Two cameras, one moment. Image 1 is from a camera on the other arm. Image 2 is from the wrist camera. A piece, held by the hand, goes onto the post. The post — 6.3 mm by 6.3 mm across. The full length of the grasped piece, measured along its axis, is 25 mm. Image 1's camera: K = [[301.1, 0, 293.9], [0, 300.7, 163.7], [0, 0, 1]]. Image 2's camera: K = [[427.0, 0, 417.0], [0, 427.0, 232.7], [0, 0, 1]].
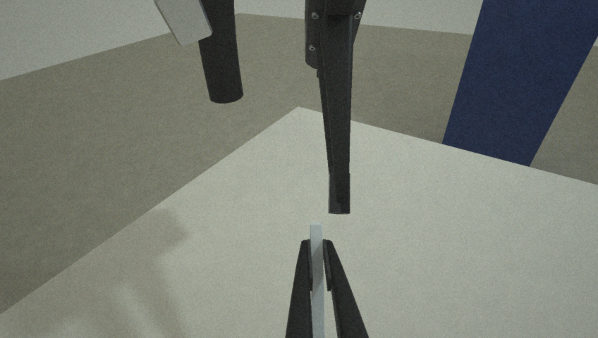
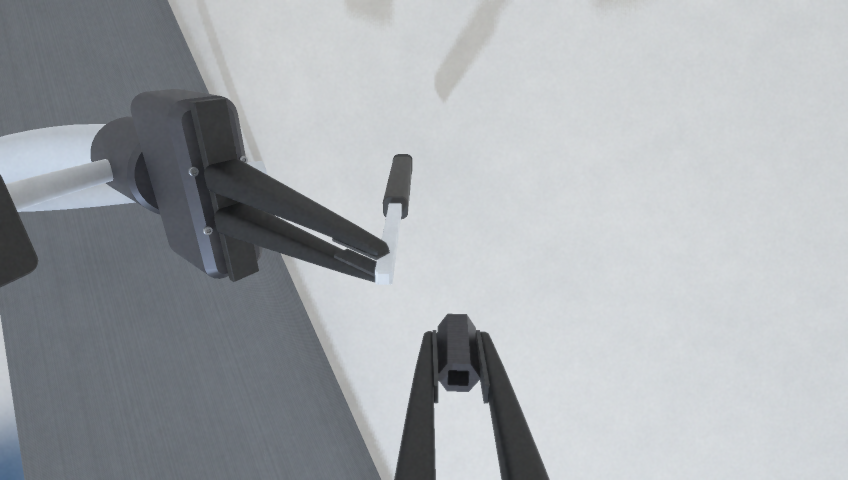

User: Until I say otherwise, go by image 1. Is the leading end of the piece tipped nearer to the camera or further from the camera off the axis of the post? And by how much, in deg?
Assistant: 2° further
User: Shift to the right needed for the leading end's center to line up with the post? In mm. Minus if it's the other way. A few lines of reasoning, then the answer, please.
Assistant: Leading end at [338, 213], post at [315, 222]
Gap along the axis ≈ 7.2 mm
Pushed straight on, it lands at [339, 225]
Its miss has a component of 23.3 px to the right
Scale that way ≈ 1.79 px/mm
Offset = 23.3 / 1.79 = 13.0 mm
Final answer: -13.0
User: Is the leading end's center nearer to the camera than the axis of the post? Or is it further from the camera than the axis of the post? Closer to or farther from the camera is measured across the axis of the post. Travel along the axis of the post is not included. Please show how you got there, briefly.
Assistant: Image 1: leading end at [338, 213], post at [315, 222]
Image 2: leading end at [456, 326], post at [383, 278]
Let g be the gap along the axis, d the offset away from image 1's camera, and s the offset to the right in image 1
s ≈ 13.0 mm
In image 1 it looks 5.4 mm out along the axis: 1.0 g - 0.06 d = 5.4
In image 2 it looks 29.4 mm across the axis (right is positive): 1.0 d + 0.07 s = 29.4
Solving: g = 7.1 mm, d = 28.5 mm
Final answer: Further
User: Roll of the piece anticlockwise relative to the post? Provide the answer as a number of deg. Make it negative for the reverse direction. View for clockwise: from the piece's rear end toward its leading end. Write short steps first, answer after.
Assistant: Across its leading end, its midline runs from [328, 213] to [348, 214]
Matched to the post, that would run from [328, 213] to [348, 214]
So it's rolled about 0°
Final answer: 0
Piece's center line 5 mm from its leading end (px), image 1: [338, 205]
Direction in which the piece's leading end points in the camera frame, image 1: [-0.04, 0.98, -0.21]
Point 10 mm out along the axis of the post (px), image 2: [381, 293]
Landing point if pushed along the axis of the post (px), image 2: [455, 314]
